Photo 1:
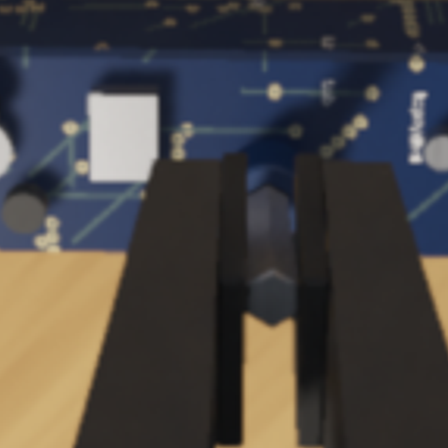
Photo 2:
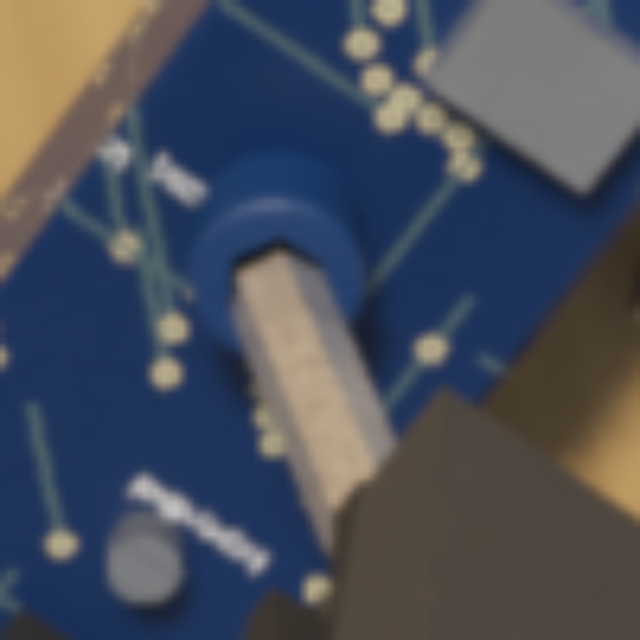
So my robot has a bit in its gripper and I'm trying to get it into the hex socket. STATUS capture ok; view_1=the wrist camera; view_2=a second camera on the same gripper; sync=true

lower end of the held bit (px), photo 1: [267, 208]
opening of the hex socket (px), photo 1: [267, 204]
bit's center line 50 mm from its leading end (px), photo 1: [272, 298]
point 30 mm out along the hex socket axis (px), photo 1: [268, 343]
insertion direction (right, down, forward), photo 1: [0.01, -0.42, 0.91]
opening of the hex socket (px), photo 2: [276, 285]
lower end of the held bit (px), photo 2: [275, 291]
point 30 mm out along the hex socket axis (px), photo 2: [261, 550]
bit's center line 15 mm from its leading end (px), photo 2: [345, 460]
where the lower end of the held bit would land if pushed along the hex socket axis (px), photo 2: [276, 285]
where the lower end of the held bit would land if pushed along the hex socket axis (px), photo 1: [267, 204]
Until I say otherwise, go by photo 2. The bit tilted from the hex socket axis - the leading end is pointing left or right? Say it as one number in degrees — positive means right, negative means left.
-15
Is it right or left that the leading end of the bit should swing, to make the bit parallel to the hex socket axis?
right
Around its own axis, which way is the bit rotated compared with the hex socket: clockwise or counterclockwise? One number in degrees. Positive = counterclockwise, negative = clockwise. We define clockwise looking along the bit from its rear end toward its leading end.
0
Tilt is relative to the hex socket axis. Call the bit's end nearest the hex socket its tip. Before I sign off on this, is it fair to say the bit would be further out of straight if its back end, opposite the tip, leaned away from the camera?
Yes
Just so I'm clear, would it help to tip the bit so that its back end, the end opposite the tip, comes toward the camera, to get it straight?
Yes
